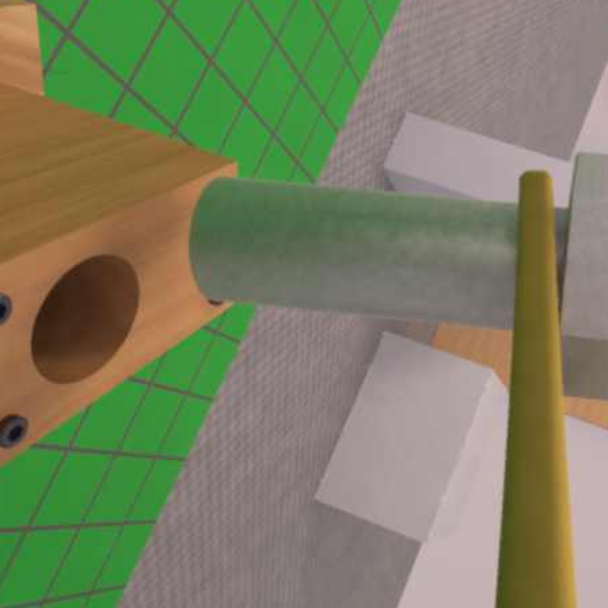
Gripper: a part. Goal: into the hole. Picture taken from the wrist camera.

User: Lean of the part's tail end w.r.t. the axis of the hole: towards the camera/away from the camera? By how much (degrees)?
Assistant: away, 3°
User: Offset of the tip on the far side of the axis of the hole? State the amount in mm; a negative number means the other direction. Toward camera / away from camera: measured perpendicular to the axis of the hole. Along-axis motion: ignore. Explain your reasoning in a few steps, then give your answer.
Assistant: Tip at [221, 238], hole at [89, 319]
Gap along the axis ≈ 11.9 mm
Pushed straight in, it lands at [156, 216]
Its miss has a component of 17.5 px away from the camera
Scale that way ≈ 4.18 px/mm
Offset = 17.5 / 4.18 = 4.2 mm
Answer: 4.2
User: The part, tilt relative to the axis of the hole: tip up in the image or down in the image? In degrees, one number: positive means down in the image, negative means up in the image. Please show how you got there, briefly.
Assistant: Tip at [221, 238]
50 mm back along its center line: [533, 269]
If it were straight, that would be at [514, 342]
The difference has a component of 77.3 px up in the image
At about 6.5 px/mm, that's 77.3 / 6.5 = 11.9 mm
Its tail end leans asin(11.9 / 50) = 14° that way, so its tip points down in the image
Answer: 14
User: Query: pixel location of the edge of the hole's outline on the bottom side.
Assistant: [59, 383]
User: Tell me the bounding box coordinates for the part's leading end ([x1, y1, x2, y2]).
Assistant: [188, 176, 248, 300]
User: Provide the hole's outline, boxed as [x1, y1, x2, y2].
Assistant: [30, 254, 139, 383]
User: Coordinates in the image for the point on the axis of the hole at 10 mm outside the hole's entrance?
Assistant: [146, 340]
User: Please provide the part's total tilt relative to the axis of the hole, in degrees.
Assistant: 14°
